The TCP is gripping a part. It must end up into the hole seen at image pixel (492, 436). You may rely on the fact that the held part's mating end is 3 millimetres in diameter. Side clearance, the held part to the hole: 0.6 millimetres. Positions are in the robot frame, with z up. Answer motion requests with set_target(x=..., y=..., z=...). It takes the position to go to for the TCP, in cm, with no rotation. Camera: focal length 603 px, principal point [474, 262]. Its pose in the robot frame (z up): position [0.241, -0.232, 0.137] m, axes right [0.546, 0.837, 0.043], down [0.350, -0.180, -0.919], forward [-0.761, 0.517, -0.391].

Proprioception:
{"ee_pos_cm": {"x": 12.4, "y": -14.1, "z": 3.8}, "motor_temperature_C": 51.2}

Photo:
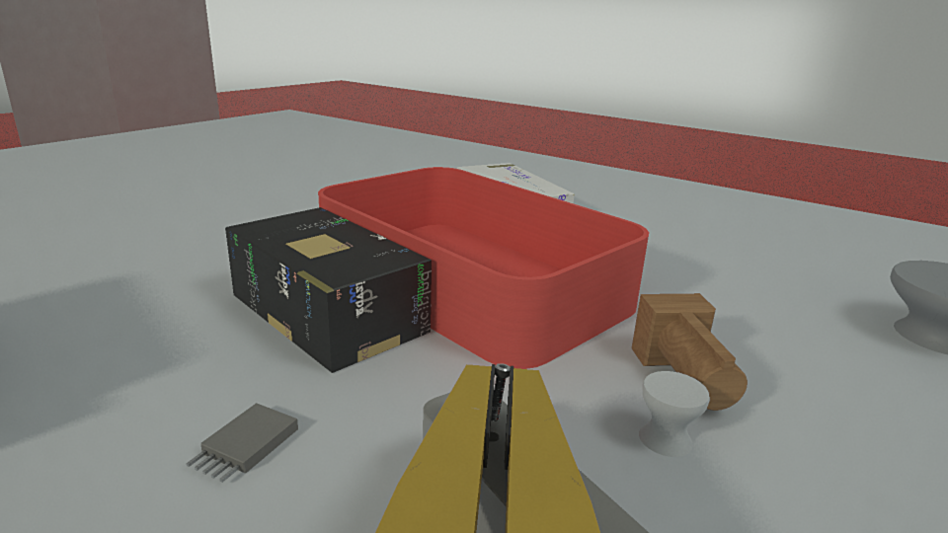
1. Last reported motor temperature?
51.2 C

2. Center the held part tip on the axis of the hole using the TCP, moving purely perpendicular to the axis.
set_target(x=12.9, y=-14.5, z=3.8)
